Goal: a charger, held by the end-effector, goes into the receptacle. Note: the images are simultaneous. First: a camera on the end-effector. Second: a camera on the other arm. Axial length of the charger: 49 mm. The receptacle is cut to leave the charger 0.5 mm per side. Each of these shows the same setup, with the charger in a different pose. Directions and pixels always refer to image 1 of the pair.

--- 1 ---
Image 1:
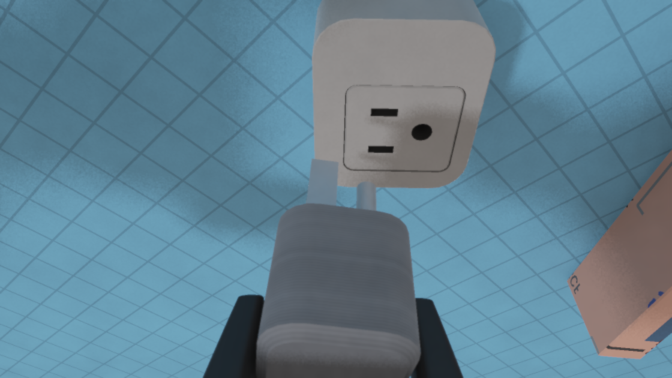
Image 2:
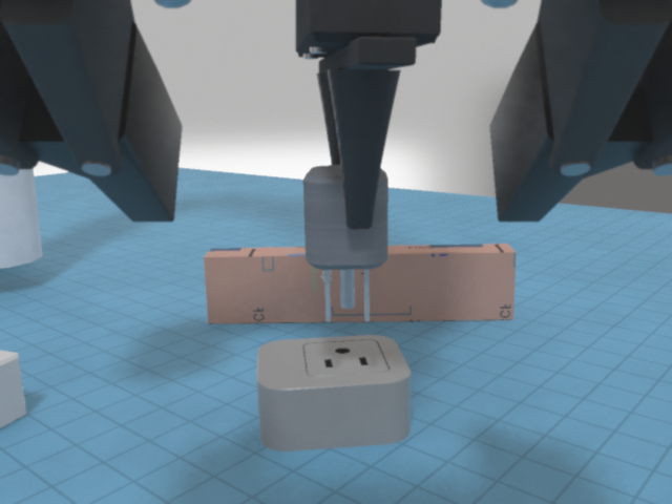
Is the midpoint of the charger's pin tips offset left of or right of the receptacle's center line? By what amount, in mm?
left, 16.1 mm
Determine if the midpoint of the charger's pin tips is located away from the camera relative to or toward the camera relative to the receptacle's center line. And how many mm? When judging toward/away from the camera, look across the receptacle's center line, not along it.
toward, 2.2 mm
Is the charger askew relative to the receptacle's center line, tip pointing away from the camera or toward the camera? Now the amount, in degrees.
0°
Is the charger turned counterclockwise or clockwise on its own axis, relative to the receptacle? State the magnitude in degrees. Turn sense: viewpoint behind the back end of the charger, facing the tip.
clockwise, 7°
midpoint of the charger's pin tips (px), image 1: [342, 184]
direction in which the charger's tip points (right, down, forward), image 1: [0.04, -0.68, 0.73]

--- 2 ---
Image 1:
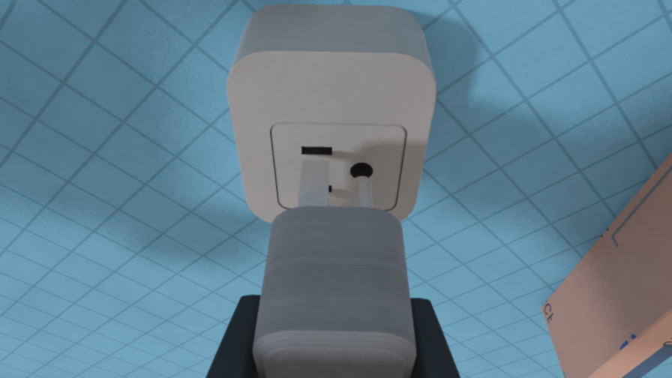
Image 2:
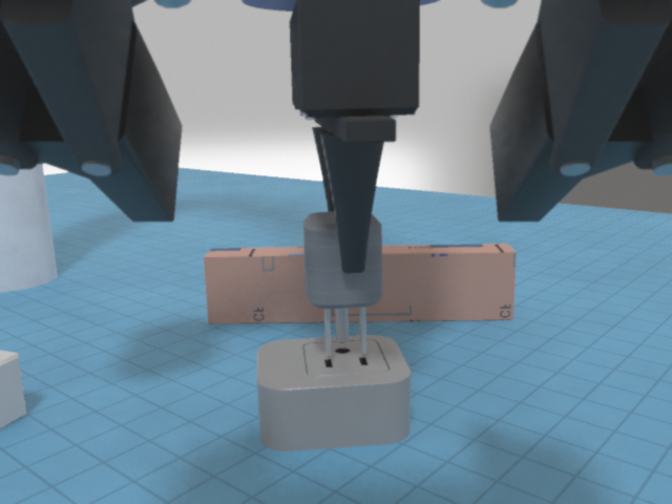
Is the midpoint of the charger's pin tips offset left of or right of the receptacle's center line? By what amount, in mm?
0.0 mm
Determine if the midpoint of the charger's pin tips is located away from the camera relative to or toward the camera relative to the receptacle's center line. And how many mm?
0.0 mm
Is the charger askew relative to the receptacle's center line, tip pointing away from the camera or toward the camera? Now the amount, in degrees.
0°
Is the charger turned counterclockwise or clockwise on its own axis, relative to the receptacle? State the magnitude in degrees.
0°
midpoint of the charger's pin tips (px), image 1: [337, 181]
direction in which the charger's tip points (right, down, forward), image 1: [0.02, -0.70, 0.71]

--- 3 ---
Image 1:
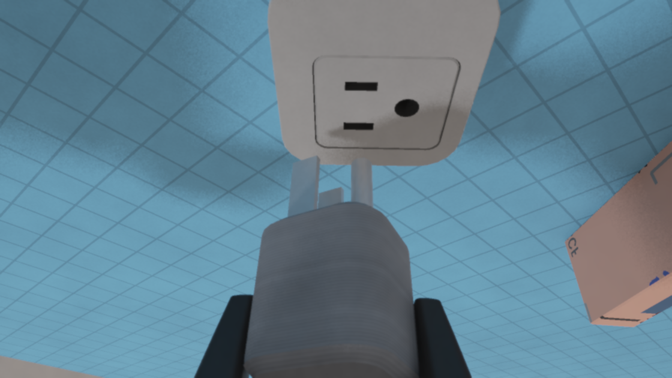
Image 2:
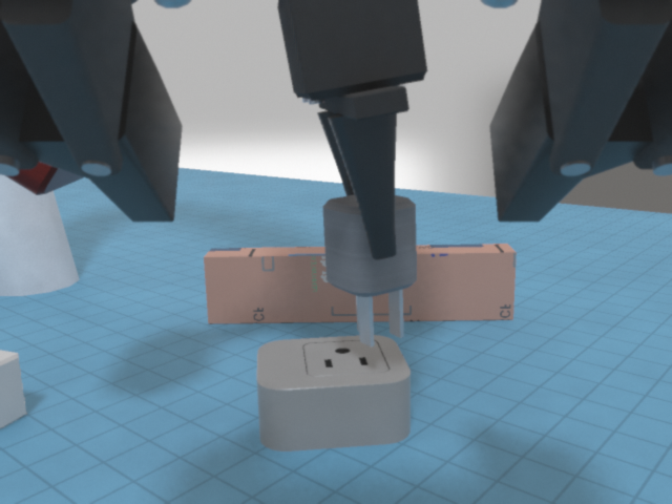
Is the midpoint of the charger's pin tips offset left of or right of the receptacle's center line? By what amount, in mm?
left, 10.4 mm
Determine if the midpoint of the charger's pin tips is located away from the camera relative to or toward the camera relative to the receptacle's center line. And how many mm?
away, 8.8 mm
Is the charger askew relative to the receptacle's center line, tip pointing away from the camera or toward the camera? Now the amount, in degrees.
away, 2°
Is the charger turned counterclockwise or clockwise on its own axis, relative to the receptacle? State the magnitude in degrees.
counterclockwise, 27°
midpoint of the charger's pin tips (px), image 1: [338, 170]
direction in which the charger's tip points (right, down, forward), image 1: [0.02, -0.79, 0.61]

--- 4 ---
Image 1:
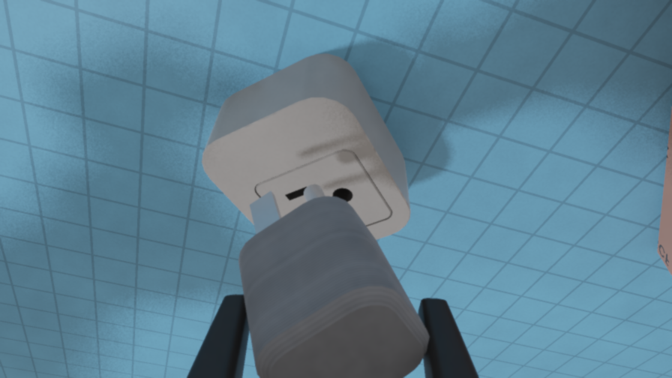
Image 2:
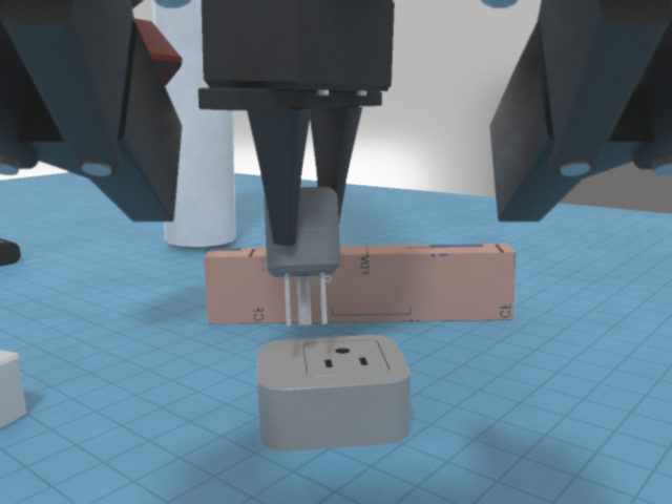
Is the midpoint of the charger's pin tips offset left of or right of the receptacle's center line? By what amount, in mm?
left, 8.4 mm
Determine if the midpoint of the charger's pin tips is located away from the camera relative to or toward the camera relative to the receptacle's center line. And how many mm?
toward, 11.0 mm
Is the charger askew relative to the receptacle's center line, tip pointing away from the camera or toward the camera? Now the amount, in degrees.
away, 12°
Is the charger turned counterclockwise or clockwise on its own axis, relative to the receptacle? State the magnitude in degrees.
0°
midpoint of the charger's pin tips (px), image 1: [293, 204]
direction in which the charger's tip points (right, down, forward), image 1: [-0.27, -0.52, 0.81]

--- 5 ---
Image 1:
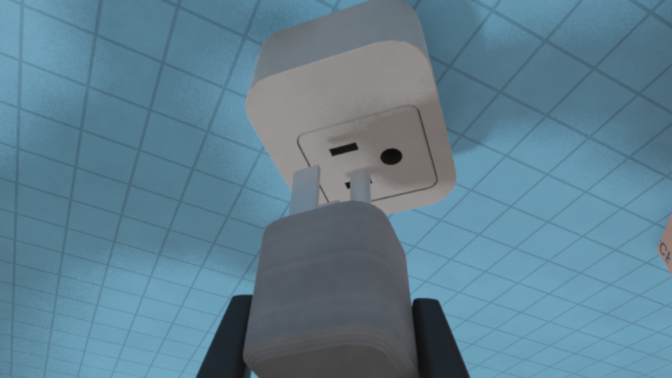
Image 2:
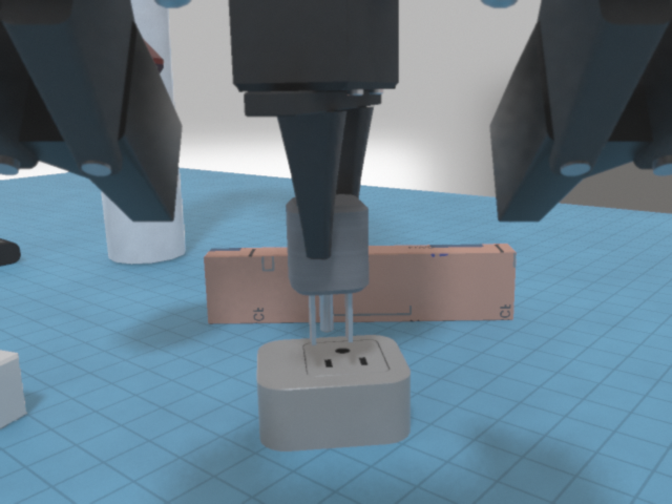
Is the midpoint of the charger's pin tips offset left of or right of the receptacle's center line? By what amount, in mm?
left, 8.3 mm
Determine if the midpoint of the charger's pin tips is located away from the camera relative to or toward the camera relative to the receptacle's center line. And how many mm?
toward, 3.7 mm
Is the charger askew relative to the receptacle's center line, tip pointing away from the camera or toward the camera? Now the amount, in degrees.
0°
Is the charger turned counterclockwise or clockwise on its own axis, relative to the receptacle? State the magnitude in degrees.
counterclockwise, 3°
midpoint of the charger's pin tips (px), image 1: [337, 181]
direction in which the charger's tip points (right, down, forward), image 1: [0.02, -0.70, 0.71]
